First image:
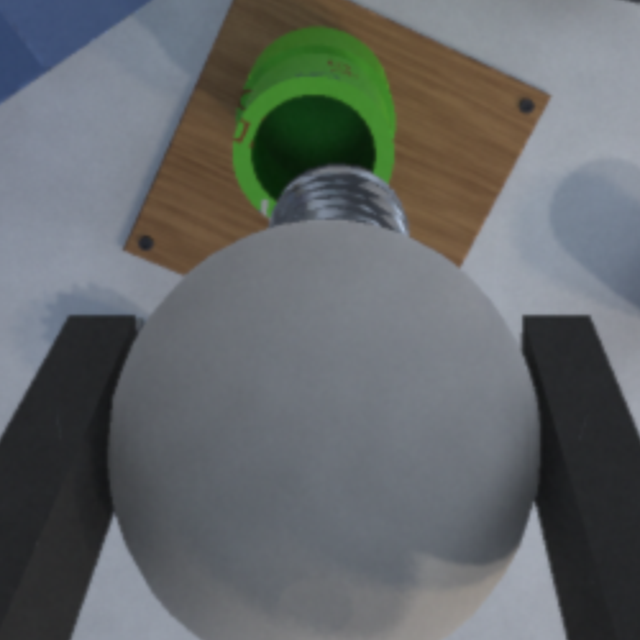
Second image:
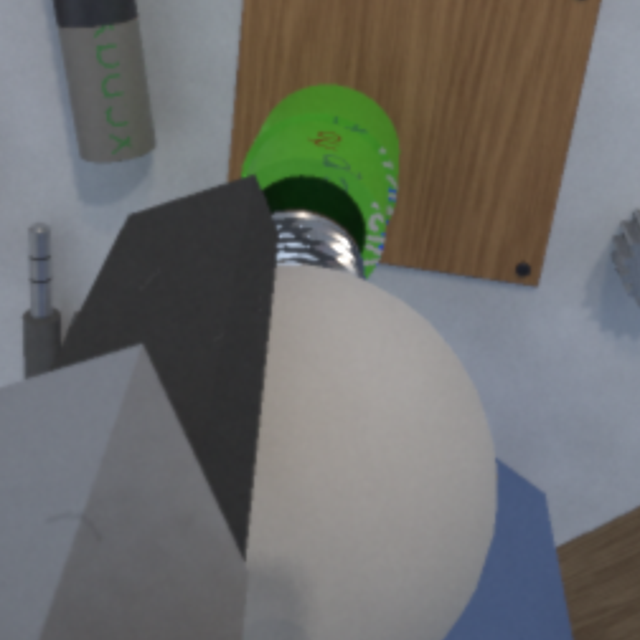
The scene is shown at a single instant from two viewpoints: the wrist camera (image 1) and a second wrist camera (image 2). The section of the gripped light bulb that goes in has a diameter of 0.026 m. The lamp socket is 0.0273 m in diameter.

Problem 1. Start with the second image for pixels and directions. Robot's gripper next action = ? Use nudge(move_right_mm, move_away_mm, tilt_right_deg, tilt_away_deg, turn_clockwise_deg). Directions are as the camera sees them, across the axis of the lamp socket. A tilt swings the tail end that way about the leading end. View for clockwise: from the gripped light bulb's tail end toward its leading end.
nudge(-0.4, 6.8, -6, 1, 0)
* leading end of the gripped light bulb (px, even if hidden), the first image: [339, 225]
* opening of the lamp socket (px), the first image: [313, 155]
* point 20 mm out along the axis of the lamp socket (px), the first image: [311, 184]
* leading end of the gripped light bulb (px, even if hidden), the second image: [295, 270]
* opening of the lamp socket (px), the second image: [305, 232]
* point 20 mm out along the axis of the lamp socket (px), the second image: [293, 272]
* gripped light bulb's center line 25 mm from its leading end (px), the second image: [291, 340]
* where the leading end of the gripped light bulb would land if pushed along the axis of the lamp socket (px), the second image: [314, 206]
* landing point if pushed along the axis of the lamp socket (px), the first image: [338, 172]
